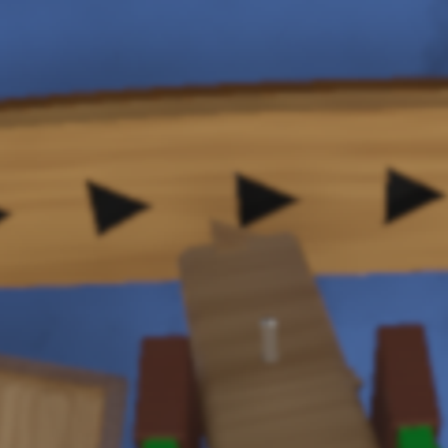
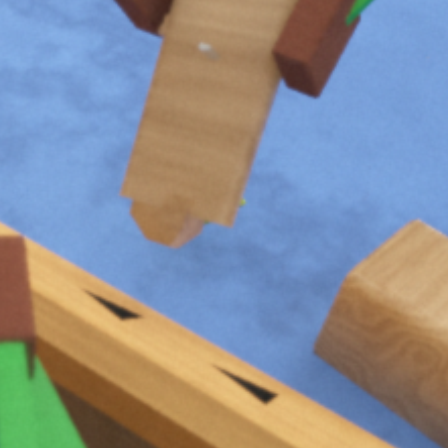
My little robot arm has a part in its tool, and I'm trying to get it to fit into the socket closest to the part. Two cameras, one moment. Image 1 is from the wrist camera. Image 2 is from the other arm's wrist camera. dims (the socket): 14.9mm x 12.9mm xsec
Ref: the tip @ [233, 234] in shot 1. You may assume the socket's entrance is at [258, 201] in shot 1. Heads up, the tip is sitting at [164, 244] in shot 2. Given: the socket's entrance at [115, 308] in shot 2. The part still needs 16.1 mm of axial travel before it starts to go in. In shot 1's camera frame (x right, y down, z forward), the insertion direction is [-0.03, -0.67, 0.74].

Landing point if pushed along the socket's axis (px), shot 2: [125, 319]
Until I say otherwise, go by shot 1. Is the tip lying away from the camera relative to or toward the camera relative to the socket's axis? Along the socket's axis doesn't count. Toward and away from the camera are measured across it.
Toward
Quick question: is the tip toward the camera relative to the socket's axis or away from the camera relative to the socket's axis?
Toward
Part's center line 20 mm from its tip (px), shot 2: [195, 142]
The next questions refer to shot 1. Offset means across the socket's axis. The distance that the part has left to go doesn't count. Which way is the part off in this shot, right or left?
It's off to the left.
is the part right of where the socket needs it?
no
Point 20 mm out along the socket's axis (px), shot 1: [257, 267]
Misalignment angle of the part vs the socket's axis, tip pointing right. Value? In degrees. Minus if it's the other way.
-11
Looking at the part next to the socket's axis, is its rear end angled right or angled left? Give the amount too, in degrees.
11 degrees right
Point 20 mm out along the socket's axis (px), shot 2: [161, 217]
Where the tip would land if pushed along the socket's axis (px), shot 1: [235, 182]
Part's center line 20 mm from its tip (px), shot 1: [253, 309]
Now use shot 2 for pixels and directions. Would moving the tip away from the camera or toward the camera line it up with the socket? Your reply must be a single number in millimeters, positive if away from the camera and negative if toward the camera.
6
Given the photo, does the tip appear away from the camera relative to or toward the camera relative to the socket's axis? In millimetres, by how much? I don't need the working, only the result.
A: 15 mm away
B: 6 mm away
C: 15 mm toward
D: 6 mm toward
D
